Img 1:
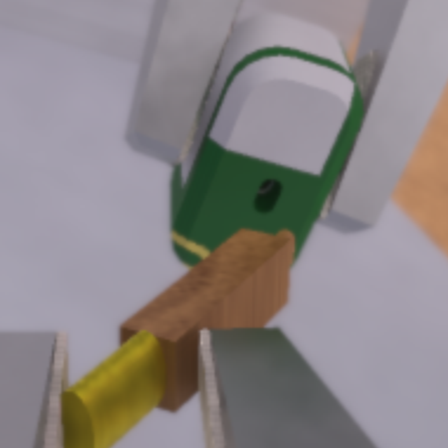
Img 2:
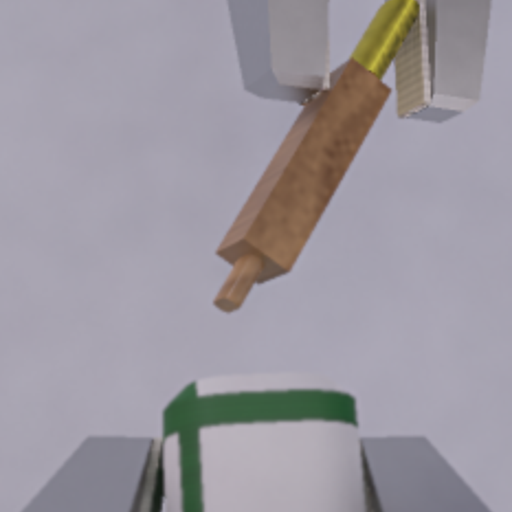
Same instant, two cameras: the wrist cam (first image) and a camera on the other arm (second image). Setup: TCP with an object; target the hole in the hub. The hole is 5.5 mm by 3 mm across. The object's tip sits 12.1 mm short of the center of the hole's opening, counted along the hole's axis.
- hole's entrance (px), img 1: [267, 196]
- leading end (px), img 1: [286, 247]
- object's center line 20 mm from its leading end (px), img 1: [209, 315]
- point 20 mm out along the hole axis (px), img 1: [282, 287]
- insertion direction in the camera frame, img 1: [0.01, -0.45, 0.89]
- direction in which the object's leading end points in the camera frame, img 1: [0.52, -0.26, 0.82]
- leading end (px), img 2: [225, 305]
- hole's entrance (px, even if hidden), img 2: [241, 414]
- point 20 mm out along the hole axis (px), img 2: [230, 240]
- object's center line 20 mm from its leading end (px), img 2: [308, 165]
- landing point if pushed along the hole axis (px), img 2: [232, 413]
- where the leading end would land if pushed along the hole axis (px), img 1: [276, 194]
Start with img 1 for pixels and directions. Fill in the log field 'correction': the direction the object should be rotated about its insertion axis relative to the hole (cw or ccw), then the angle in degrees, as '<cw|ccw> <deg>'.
cw 22
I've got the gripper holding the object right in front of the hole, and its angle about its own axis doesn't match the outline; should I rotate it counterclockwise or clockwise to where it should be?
Rotate it 22° clockwise.
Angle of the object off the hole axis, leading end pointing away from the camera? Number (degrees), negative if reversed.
16
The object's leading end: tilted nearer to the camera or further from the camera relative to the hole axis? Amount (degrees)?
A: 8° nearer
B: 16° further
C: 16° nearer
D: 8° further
B
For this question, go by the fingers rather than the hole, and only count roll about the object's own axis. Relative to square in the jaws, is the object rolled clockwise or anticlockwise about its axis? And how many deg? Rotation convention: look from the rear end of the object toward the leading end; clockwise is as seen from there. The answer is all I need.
0°
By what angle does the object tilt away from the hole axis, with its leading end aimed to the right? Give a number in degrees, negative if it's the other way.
28
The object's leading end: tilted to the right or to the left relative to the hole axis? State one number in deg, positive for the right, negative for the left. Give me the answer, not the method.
28
